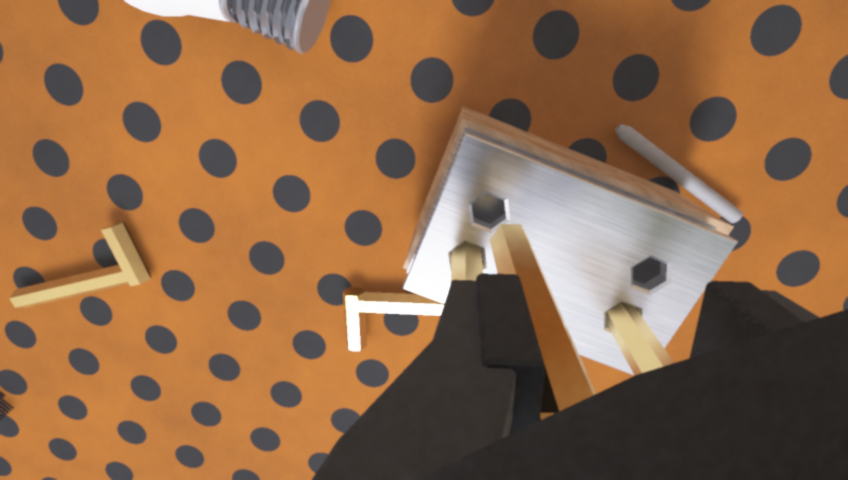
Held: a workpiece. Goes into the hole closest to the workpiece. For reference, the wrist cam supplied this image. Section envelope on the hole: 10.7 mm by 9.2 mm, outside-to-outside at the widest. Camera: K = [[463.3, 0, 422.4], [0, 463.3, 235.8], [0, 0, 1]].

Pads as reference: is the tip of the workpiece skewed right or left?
Left
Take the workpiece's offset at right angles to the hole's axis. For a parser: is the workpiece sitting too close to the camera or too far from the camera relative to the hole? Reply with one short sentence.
It is too far from the camera.
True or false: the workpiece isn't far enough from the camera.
False
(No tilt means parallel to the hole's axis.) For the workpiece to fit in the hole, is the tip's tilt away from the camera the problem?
No
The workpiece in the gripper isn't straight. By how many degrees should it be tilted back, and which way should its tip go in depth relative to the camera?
3°, tip away from the camera
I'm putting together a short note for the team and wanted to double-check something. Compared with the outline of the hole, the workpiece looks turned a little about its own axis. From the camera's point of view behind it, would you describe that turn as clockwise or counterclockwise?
Counterclockwise
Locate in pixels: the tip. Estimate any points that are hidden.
[509, 239]
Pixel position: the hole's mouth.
[489, 212]
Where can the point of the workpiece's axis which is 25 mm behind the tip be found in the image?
[526, 290]
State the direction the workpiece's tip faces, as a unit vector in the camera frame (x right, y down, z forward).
[0.04, -0.39, 0.92]
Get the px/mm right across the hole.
3.6
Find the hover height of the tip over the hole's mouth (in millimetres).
17.0 mm
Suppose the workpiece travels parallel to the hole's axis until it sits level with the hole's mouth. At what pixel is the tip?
[503, 217]
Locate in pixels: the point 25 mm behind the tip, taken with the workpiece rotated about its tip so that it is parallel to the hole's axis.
[520, 284]
